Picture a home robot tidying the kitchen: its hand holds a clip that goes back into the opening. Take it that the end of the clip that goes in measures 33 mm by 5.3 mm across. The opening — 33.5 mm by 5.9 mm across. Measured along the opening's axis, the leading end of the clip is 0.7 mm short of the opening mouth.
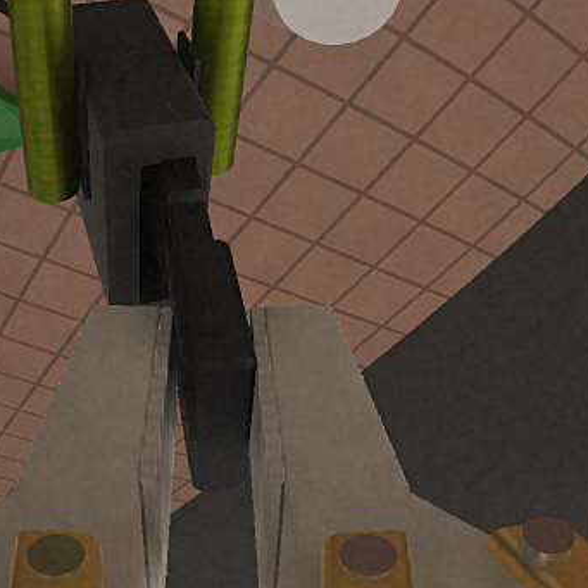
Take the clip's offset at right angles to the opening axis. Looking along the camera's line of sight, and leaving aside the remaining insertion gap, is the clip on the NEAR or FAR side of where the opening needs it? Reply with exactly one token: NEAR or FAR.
NEAR
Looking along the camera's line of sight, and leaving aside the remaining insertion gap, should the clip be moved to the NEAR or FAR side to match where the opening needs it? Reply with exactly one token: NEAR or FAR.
FAR
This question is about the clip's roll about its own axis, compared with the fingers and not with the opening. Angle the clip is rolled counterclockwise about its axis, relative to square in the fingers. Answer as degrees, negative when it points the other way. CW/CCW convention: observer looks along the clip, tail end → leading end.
0
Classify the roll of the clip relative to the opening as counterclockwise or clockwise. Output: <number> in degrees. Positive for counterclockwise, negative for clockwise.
5
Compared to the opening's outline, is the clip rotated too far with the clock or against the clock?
against
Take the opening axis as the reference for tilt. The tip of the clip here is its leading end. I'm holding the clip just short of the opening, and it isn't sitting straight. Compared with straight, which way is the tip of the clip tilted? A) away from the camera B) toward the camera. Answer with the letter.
A
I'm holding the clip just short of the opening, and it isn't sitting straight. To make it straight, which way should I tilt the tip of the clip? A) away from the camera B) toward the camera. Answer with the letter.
B
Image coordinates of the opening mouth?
(156, 239)
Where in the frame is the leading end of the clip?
(181, 225)
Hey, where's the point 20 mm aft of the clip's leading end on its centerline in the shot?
(199, 324)
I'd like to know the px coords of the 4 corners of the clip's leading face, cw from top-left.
(160, 159), (196, 155), (198, 280), (169, 284)
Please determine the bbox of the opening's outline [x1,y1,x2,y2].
[139, 160, 178, 304]
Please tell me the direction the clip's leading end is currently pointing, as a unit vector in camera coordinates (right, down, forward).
[-0.16, -0.70, 0.70]
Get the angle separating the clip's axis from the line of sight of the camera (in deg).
47
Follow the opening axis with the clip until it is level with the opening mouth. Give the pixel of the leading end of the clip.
(180, 222)
